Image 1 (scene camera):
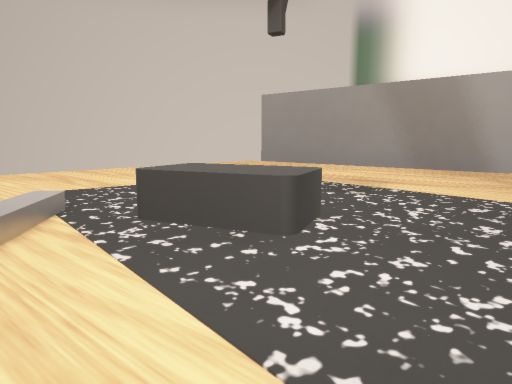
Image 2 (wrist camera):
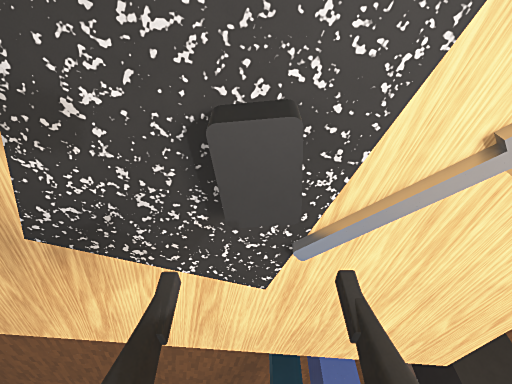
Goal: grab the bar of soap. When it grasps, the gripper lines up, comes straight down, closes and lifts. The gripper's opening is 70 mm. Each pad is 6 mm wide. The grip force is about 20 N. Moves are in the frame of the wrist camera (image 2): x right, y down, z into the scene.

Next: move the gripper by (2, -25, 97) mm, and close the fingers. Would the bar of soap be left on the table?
No.

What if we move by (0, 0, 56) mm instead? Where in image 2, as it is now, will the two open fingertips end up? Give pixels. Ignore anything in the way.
(203, 250) and (310, 249)

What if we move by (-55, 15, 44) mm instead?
(110, 279) and (224, 278)

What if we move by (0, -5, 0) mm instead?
(180, 266) and (335, 264)

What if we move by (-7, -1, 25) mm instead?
(180, 260) and (309, 259)
